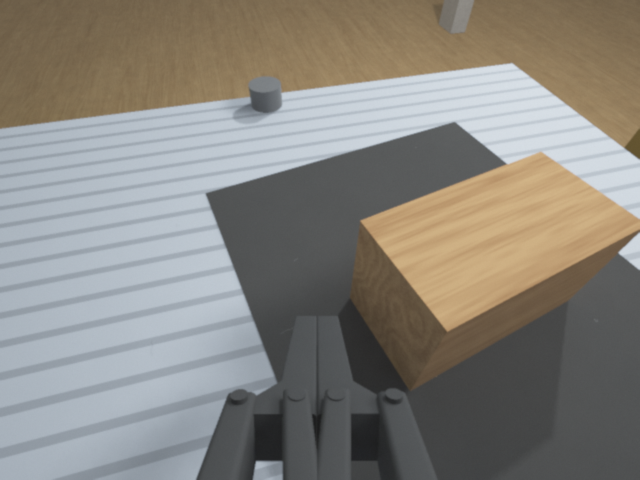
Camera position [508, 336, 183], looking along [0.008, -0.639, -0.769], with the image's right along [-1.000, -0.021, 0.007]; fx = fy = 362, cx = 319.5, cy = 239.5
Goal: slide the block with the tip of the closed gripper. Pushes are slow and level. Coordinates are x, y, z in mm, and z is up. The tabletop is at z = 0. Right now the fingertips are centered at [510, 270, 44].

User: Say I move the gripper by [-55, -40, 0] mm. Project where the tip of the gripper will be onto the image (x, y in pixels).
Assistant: [432, 257]

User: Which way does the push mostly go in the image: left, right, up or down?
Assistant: right

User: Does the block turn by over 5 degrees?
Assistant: Yes.

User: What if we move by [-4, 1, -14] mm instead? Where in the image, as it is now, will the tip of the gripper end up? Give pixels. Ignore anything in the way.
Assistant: [326, 348]

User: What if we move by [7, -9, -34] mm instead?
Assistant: [303, 344]

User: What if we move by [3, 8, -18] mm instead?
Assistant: [308, 367]

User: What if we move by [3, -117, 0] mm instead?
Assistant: [317, 155]
